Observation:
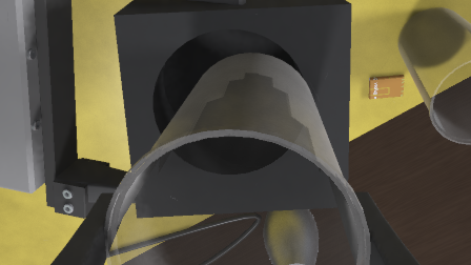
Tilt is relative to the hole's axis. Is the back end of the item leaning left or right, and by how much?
Left, 6°

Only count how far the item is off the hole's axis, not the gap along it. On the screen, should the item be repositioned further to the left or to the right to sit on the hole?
It should be repositioned further to the left.

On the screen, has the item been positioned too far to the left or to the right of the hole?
It has been positioned too far to the right.

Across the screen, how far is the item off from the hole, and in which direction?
8 mm to the right

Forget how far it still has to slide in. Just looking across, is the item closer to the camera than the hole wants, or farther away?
farther away

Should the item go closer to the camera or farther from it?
Closer
